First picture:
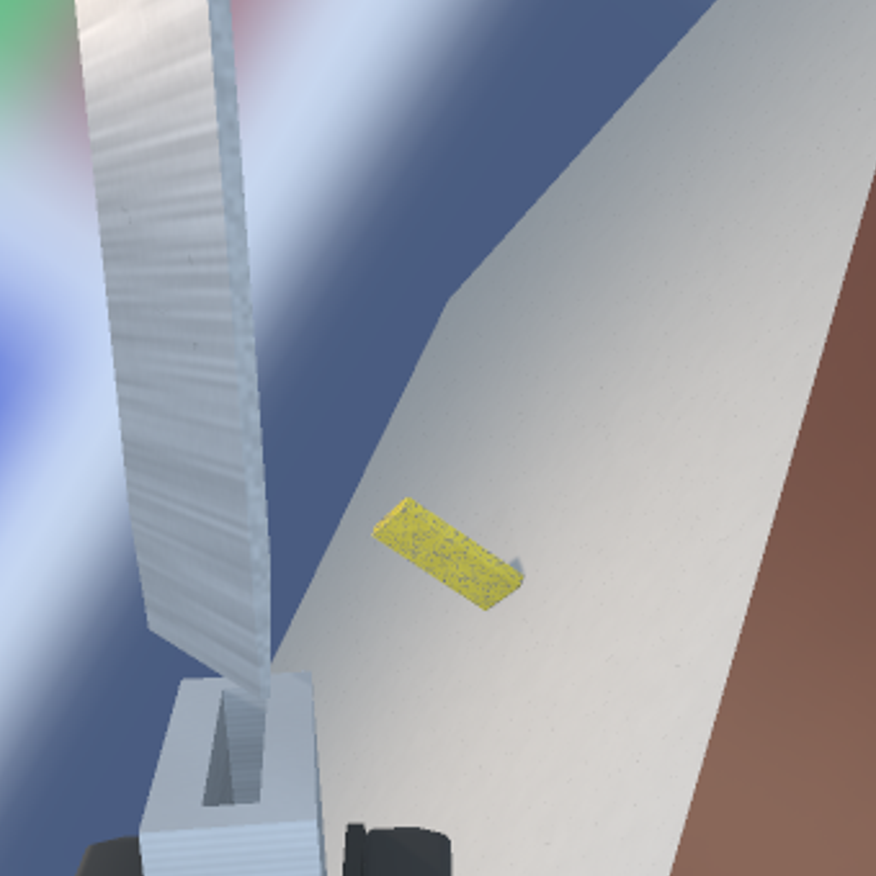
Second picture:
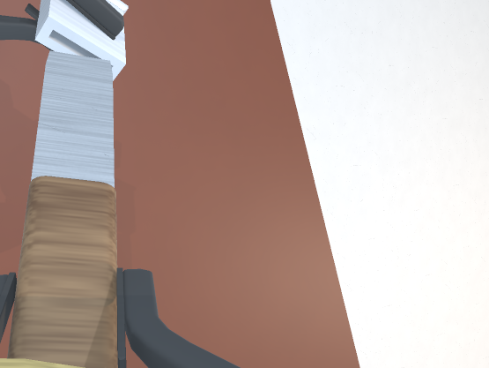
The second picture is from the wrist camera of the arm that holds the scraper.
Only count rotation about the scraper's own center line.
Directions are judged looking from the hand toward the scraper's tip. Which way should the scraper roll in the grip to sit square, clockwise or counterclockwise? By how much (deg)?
Counterclockwise, 12°

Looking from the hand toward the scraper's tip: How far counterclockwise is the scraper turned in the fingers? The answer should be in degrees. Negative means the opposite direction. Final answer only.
-12

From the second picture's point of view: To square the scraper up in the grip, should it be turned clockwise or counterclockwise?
Counterclockwise
